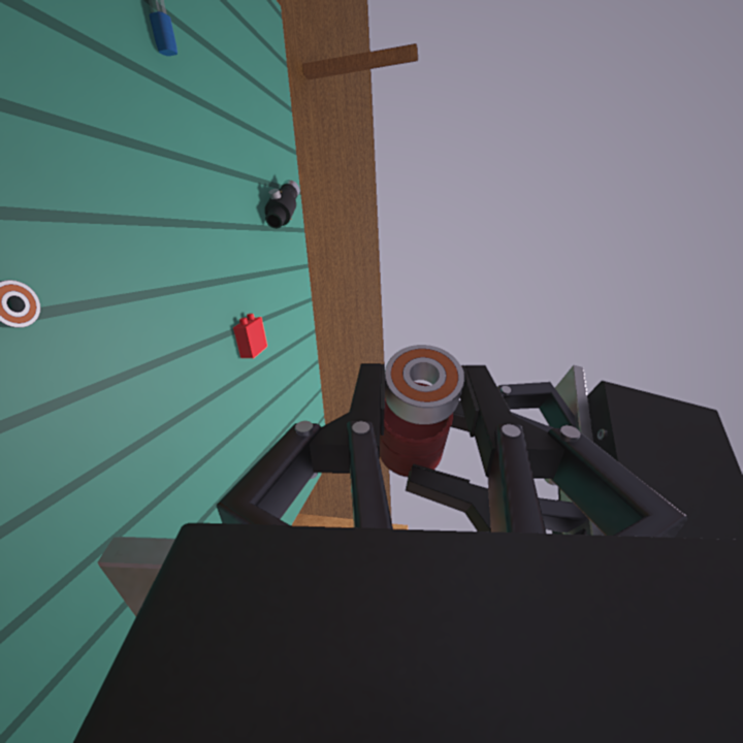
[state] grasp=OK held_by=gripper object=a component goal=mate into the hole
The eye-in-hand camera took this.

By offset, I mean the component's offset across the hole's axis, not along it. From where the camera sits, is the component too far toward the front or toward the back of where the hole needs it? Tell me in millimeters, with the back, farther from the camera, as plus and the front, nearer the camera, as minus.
-8.5 mm
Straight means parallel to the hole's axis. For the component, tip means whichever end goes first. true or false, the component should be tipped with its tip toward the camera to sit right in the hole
true
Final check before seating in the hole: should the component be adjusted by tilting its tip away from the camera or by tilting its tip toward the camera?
It should be adjusted by tilting its tip 3° toward the camera.
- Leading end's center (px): [421, 391]
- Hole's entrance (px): [415, 410]
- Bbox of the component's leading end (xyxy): [384, 362, 459, 424]
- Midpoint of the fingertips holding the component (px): [421, 377]
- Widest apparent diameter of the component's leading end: 75 px
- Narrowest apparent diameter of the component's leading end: 61 px
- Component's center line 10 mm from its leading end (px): [424, 374]
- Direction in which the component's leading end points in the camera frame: [0.02, 0.59, 0.81]
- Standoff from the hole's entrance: 24.6 mm
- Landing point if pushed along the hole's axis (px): [415, 428]
